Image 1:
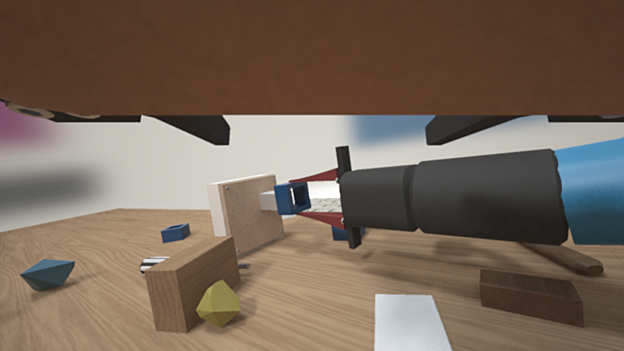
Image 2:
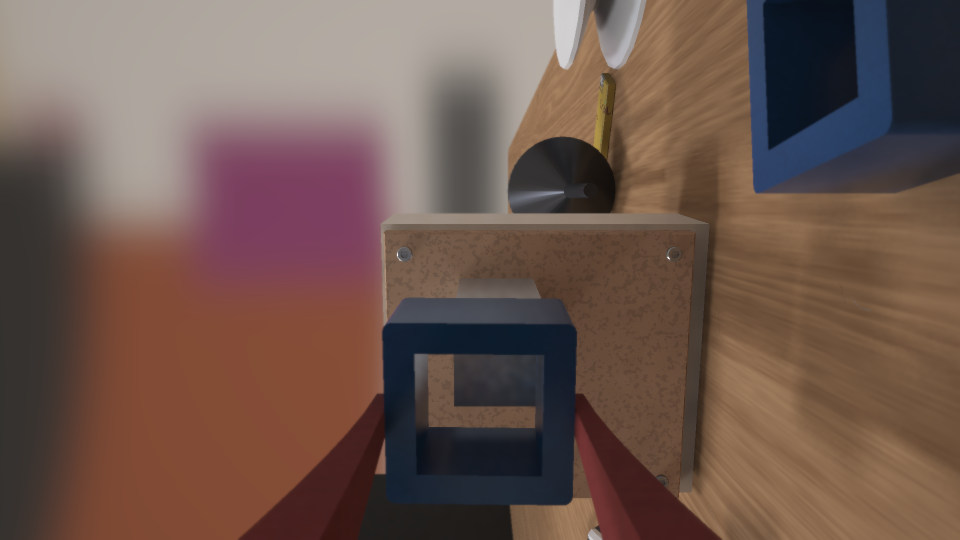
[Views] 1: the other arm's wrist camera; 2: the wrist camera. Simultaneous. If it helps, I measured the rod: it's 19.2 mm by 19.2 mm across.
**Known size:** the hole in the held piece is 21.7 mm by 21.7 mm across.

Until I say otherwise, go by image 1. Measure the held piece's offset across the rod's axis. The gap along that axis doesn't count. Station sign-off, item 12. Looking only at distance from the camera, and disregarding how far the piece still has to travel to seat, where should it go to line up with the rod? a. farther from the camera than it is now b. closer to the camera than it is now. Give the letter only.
a
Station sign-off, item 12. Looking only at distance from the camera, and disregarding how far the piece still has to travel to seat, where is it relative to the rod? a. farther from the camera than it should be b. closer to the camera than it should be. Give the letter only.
b
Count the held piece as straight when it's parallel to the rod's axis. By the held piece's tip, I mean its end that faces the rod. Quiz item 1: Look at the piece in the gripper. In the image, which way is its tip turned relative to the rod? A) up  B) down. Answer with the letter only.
B
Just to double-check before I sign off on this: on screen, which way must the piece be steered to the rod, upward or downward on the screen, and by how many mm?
Downward, 3 mm
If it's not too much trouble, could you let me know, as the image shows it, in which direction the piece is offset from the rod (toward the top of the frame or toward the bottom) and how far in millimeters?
Toward the top of the frame, 3 mm
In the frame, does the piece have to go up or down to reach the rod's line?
It has to go down in the frame.
